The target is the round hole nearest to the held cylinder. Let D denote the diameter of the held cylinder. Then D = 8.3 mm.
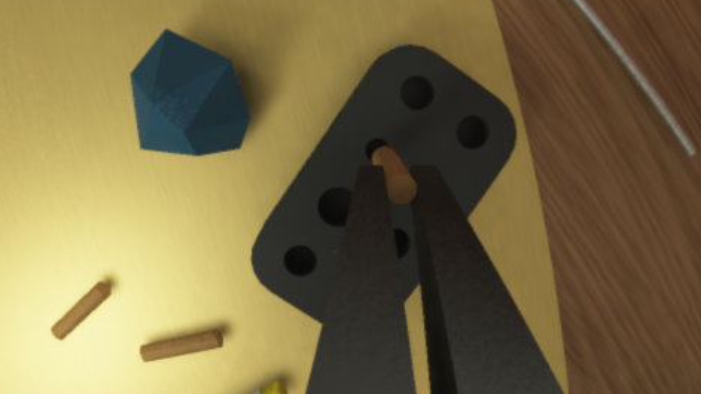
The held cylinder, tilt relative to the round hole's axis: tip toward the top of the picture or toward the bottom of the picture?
up
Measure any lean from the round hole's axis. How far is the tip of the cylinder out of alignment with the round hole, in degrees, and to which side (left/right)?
3 degrees, left
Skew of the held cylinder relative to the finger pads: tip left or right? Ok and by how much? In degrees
0°
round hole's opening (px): (377, 150)
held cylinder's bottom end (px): (384, 158)
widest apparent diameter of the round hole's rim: 25 px
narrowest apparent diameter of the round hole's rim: 24 px
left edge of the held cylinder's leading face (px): (372, 158)
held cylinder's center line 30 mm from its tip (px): (397, 182)
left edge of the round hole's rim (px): (365, 150)
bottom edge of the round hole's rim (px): (377, 162)
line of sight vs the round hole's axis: 8°
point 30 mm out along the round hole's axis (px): (384, 163)
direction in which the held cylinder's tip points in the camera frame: [0.00, -0.21, 0.98]
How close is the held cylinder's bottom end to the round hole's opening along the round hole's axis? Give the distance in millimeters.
Unclear from nearly end-on: roughly 6 to 26 mm. A side view would help.
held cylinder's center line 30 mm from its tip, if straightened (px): (393, 173)
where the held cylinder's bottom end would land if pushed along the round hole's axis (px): (382, 154)
